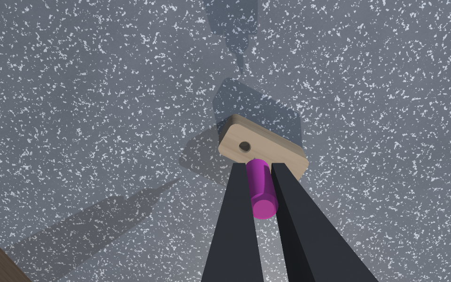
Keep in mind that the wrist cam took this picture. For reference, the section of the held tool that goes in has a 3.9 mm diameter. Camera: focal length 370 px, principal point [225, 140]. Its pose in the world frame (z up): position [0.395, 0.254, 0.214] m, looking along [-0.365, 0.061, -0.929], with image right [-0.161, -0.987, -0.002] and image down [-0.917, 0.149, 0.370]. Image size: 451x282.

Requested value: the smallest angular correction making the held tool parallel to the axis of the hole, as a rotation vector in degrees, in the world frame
[0, 0, 0]

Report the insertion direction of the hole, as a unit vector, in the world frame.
[0.00, 0.00, -1.00]

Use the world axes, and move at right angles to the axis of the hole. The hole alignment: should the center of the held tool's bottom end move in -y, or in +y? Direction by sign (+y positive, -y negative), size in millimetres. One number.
4.7

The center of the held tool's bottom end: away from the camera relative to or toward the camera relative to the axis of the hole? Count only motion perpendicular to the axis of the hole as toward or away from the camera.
Away

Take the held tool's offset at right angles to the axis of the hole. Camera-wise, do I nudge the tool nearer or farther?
nearer

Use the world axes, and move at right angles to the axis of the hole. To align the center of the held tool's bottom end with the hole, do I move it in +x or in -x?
+x

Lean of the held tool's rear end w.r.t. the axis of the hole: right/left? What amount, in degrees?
0 degrees

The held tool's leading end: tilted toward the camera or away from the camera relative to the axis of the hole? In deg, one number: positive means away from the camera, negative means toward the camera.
0
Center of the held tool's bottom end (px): [254, 158]
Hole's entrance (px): [244, 147]
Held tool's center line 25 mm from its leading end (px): [258, 179]
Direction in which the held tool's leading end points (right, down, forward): [0.00, -0.37, 0.93]
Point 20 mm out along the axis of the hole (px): [246, 161]
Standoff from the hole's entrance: 13.7 mm
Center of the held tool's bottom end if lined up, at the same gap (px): [245, 157]
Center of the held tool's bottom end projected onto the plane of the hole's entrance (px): [252, 148]
